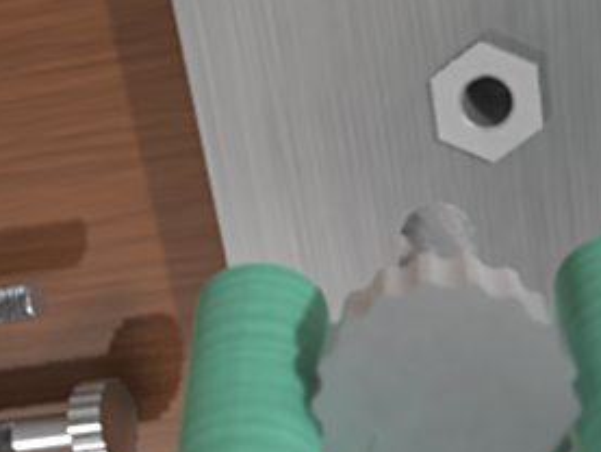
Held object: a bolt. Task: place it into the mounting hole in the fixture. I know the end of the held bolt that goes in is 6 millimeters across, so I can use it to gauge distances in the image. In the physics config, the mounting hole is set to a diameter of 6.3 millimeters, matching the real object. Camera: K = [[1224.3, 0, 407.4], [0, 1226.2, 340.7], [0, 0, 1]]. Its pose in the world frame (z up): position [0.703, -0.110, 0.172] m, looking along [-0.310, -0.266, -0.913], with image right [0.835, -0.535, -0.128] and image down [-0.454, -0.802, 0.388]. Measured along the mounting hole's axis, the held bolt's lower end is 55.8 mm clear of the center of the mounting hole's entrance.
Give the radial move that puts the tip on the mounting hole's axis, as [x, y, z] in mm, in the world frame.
[-0.5, -1.0, 0.0]

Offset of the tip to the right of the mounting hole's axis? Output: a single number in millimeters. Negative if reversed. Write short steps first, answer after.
Tip at (437, 237), mounting hole at (486, 102)
Gap along the axis ≈ 55.8 mm
Pushed straight in, it lands at (486, 93)
Its miss has a component of 0.5 px to the left
Scale that way ≈ 8.26 px/mm
Offset = 0.5 / 8.26 = 0.1 mm
Answer: -0.1

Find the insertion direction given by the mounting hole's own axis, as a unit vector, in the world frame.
[0.00, 0.00, -1.00]

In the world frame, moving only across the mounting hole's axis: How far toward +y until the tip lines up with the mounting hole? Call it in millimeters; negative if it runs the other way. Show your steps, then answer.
Move to the right ≈ 0.1 mm, along [0.84, -0.54, 0.00]
Move toward the bottom of the picture ≈ 1.1 mm, along [-0.54, -0.84, 0.00]
y: 0.1 × -0.54 + 1.1 × -0.84 = -1.0 mm
Answer: -1.0

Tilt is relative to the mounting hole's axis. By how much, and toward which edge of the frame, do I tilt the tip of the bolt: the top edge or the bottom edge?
3° toward the top edge

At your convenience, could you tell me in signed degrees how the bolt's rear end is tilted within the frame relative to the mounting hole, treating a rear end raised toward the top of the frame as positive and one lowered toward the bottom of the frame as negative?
+3°

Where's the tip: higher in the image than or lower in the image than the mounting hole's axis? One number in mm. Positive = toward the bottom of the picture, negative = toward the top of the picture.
-1.1

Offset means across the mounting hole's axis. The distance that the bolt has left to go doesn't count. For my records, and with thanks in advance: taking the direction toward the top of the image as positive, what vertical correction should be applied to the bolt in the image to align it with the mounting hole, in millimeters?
-1.1 mm

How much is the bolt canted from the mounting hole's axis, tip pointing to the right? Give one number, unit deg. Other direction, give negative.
-7

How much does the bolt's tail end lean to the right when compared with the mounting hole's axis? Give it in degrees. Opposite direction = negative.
7
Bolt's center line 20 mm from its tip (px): (441, 322)
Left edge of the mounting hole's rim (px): (461, 102)
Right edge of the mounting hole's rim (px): (512, 103)
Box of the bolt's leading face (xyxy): [400, 202, 474, 272]
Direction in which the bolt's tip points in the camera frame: [0.01, -0.35, 0.94]
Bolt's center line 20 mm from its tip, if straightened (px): (404, 334)
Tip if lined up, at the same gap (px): (438, 250)
